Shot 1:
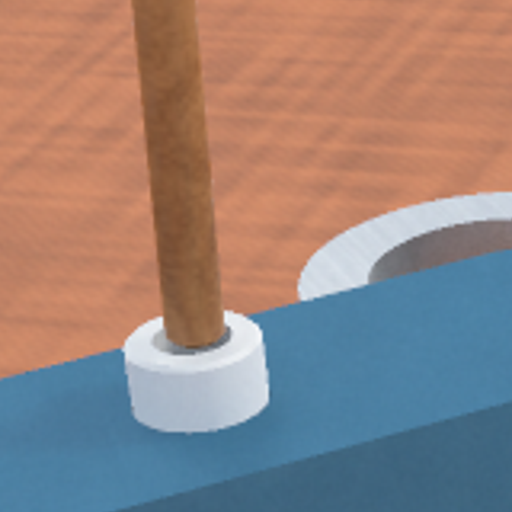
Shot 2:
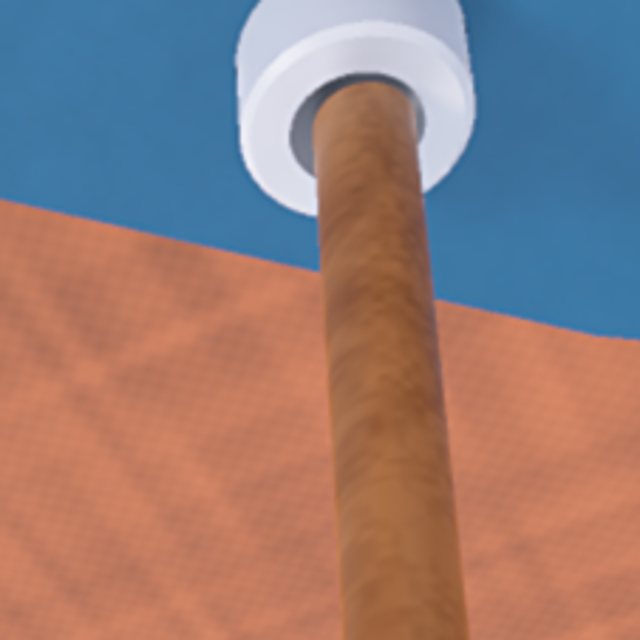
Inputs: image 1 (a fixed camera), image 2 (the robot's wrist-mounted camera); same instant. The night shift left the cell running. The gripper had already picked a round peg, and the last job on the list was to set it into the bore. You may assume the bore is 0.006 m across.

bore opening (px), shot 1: (192, 337)
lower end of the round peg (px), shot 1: (195, 337)
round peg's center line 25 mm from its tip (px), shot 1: (164, 15)
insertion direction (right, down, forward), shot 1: [0.06, 0.85, 0.52]
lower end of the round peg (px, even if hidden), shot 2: (363, 120)
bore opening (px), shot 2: (356, 130)
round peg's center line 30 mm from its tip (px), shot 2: (404, 631)
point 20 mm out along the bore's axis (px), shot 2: (388, 459)
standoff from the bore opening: 0 mm
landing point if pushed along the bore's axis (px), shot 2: (362, 117)
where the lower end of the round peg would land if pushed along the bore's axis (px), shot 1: (195, 340)
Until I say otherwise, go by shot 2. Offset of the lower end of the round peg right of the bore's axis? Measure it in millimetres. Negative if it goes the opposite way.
0
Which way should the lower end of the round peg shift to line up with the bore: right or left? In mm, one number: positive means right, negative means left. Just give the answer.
0
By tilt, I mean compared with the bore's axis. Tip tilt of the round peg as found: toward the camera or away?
As found, the tip is tilted 2° away from the camera.
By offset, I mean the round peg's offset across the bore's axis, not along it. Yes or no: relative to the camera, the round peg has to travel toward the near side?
No
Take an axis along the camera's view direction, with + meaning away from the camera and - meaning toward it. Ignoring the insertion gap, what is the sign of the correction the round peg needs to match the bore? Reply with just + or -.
+
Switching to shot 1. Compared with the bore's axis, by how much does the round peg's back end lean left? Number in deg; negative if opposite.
-2
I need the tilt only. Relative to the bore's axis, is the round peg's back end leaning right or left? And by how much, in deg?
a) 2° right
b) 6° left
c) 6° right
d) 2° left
a
